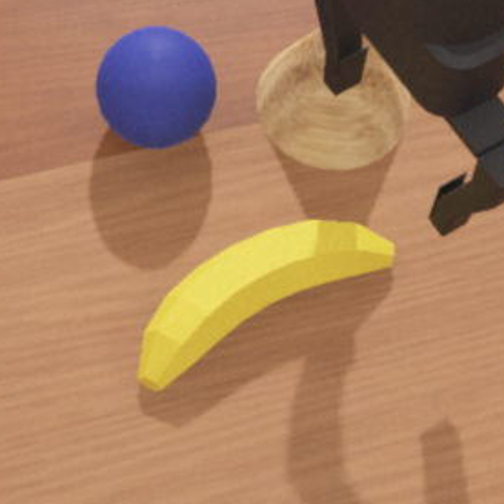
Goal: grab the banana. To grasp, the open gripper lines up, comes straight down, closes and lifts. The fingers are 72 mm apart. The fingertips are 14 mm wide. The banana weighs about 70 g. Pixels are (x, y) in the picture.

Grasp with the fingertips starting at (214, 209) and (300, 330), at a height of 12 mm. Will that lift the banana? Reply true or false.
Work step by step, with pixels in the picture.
Way in: clear.
The fingers overlap it by 17 mm from their tips.
Width at the pads: 34 mm
Once gripped, the pads press on it head-on.
Weight: about 70 g
Center of mass: (256, 283), 5 mm horizontally from the middle of where it's gripped
The pads can hold that.
Answer: true
